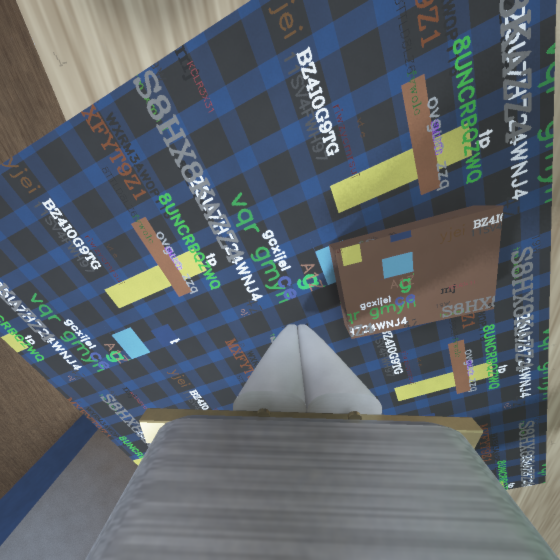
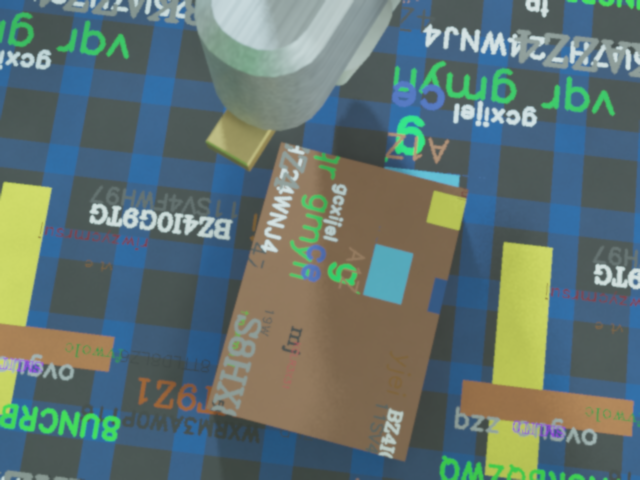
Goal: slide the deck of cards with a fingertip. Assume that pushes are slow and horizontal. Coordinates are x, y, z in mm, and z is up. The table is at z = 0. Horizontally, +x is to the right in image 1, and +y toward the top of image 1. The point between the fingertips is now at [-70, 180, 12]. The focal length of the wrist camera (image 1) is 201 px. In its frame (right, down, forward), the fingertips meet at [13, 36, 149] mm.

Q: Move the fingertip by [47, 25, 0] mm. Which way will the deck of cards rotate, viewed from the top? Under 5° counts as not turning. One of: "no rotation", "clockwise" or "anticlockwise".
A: no rotation

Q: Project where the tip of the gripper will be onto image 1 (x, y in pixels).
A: [367, 298]

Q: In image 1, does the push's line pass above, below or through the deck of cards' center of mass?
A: Through it
